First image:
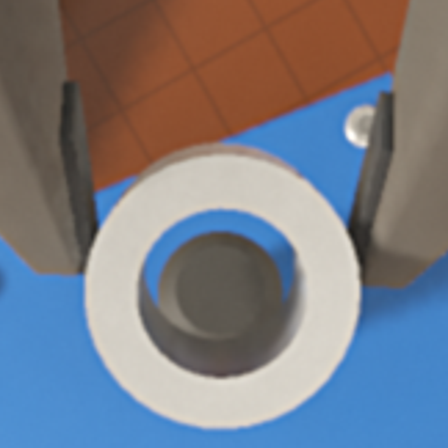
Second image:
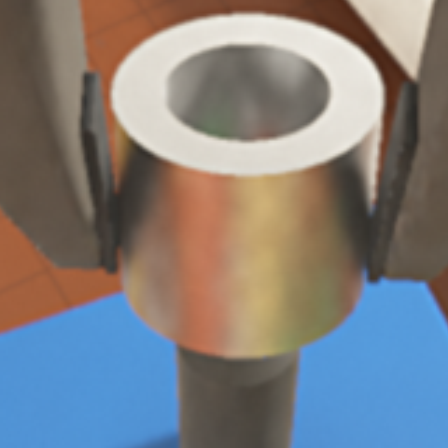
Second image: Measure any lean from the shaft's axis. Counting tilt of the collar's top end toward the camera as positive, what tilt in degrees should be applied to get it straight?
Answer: 16.5°

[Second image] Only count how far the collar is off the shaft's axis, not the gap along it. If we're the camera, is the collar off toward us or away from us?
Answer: toward us

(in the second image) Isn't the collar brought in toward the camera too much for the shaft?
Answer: Yes

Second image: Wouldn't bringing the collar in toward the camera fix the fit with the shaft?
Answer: No
